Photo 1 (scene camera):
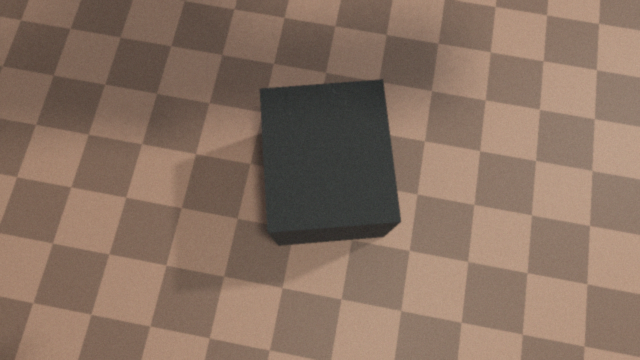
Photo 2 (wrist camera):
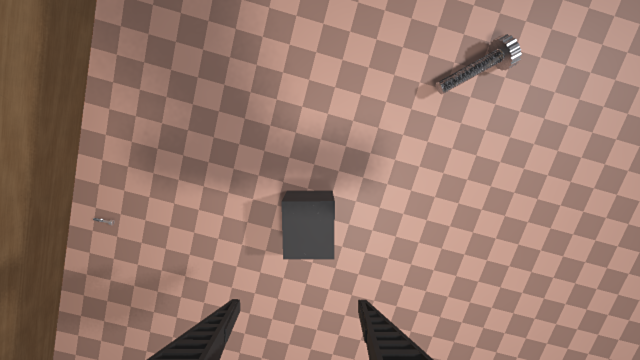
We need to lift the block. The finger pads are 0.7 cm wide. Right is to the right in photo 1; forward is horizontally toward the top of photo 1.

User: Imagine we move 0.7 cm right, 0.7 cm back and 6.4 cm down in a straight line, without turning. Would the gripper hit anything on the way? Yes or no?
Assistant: No
